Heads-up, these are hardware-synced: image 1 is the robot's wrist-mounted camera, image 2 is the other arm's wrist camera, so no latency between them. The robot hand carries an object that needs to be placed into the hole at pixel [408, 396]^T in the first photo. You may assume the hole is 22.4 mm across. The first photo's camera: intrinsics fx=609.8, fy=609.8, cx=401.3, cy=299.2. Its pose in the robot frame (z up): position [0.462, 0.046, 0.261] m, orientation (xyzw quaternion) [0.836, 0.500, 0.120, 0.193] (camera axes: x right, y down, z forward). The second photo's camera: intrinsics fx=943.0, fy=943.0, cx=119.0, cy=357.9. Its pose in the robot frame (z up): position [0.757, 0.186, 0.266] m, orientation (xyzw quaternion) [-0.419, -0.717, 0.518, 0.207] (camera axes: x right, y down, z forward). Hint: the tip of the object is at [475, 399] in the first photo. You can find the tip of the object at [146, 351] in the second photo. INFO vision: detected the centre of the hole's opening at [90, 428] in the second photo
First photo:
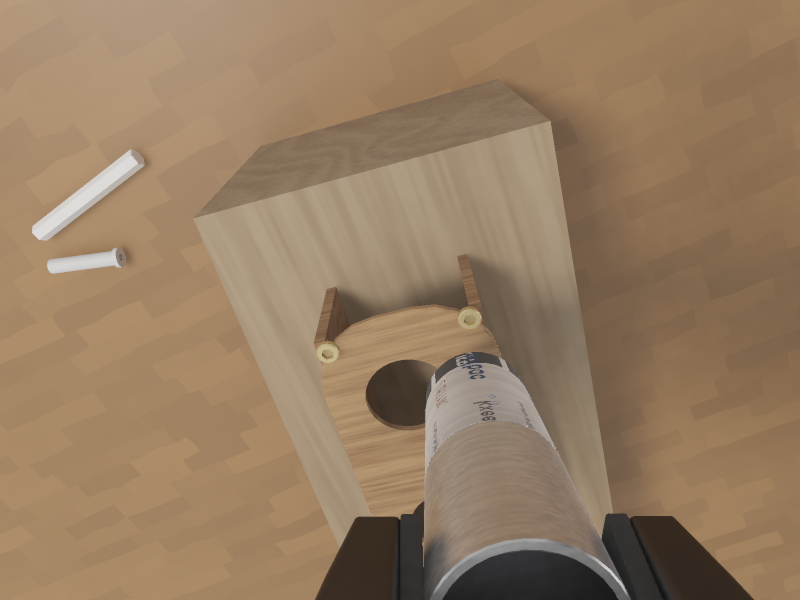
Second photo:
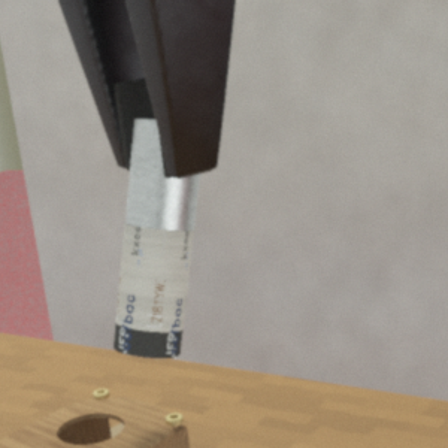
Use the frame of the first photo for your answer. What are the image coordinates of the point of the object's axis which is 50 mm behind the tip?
[504, 528]

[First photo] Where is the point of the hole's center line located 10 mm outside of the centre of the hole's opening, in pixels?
[409, 419]

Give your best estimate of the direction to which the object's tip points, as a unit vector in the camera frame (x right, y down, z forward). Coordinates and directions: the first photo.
[0.04, -0.17, 0.98]

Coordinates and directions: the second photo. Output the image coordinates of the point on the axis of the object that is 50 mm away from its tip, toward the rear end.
[163, 189]

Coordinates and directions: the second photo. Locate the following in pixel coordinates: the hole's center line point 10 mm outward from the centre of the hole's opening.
[86, 401]

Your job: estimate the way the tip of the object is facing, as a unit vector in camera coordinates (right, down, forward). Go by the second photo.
[-0.09, 0.97, 0.21]

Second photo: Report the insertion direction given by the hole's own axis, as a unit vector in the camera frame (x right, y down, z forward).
[0.14, 0.92, 0.38]

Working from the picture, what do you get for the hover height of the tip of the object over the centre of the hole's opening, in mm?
26.0 mm

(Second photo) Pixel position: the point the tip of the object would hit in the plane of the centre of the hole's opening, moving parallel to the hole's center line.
[156, 426]

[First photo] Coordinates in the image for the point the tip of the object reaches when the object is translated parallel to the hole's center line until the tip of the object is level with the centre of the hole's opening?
[463, 338]

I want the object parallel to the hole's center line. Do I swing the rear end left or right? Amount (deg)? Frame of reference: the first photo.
Right, 1°

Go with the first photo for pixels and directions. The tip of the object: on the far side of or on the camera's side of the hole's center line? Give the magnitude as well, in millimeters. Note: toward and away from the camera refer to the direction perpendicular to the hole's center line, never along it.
Camera's side, 15.8 mm

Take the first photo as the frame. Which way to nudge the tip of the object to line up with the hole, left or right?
Left

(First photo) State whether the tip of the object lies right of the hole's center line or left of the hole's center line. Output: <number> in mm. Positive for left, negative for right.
-15.5

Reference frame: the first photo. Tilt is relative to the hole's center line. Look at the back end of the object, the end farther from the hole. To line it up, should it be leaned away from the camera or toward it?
Away

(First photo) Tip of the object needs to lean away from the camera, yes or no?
No
